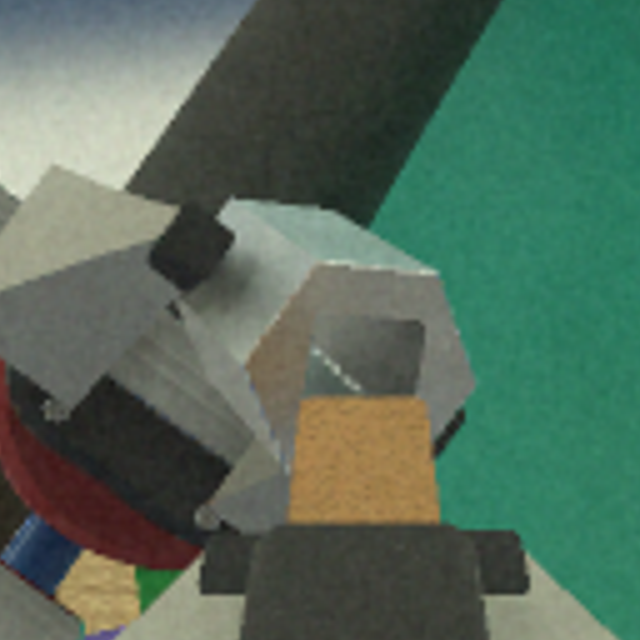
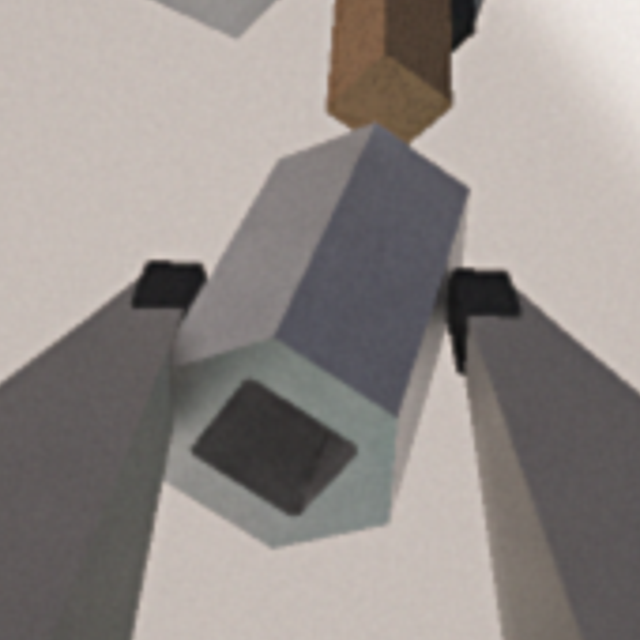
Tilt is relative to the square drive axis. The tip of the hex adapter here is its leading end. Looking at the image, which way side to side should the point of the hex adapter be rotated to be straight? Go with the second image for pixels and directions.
Left

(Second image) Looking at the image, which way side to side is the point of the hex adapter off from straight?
Right

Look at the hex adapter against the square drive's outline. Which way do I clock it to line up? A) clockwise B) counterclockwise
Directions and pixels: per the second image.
A

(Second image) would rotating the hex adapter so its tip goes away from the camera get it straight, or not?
no

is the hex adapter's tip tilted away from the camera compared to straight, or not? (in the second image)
yes

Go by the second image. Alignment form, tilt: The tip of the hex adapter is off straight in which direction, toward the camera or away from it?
The tip is off straight by 12° away from the camera.

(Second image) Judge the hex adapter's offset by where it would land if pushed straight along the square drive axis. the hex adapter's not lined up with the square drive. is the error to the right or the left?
to the left

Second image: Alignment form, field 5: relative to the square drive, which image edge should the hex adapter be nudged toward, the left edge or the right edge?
Right edge

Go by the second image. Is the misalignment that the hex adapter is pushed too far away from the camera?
Yes

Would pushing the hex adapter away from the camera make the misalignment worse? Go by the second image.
Yes
